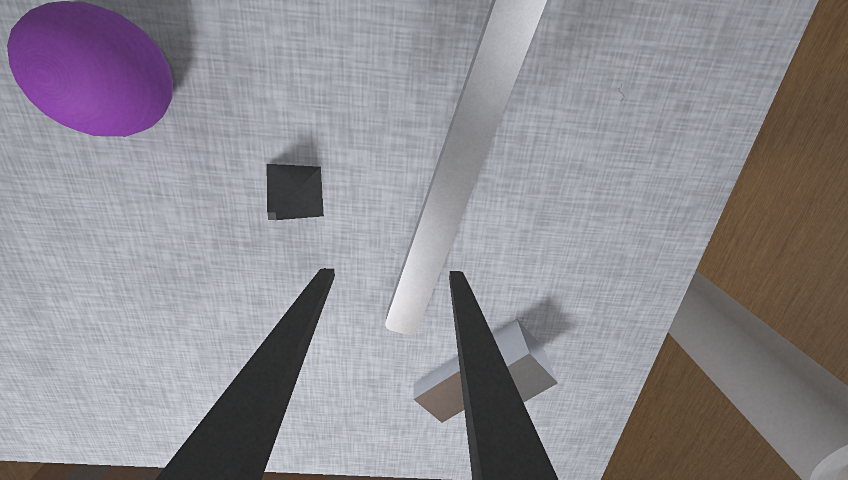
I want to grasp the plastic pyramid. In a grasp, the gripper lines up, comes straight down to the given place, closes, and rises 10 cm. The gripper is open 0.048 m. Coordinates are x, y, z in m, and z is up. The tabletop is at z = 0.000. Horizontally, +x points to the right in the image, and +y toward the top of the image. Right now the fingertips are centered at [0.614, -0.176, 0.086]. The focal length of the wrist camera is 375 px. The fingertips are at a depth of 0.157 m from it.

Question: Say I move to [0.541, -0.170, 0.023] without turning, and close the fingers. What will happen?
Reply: It's held firmly, and lifts cleanly.
